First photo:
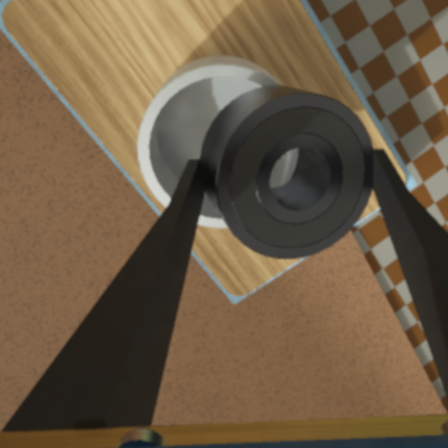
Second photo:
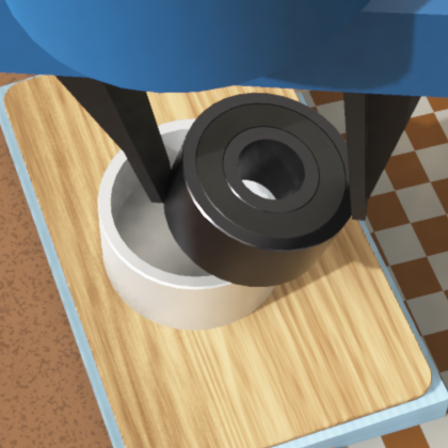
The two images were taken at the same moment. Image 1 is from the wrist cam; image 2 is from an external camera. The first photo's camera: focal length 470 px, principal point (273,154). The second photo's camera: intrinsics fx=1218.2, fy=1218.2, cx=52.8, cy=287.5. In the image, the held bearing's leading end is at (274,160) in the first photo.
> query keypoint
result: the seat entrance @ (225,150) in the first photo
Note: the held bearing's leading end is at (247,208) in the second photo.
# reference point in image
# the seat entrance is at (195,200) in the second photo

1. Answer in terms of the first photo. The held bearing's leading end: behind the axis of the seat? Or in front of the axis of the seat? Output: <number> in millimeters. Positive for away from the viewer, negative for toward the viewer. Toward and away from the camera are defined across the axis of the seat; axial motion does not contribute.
5.3
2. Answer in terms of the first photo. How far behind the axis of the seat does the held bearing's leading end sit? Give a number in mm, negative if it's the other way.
5.3
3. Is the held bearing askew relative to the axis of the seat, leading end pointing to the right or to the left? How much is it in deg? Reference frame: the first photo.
13 degrees left
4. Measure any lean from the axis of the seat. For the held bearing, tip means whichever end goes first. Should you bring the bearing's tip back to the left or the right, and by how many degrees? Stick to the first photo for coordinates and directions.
The right, 13°
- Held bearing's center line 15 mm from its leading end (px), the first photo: (293,174)
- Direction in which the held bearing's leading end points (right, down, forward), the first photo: [-0.34, -0.23, 0.91]
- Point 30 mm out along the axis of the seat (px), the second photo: (197,139)
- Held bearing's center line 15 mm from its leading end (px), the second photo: (264,180)
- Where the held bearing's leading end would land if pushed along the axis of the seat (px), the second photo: (246,218)
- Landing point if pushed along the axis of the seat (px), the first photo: (271,155)
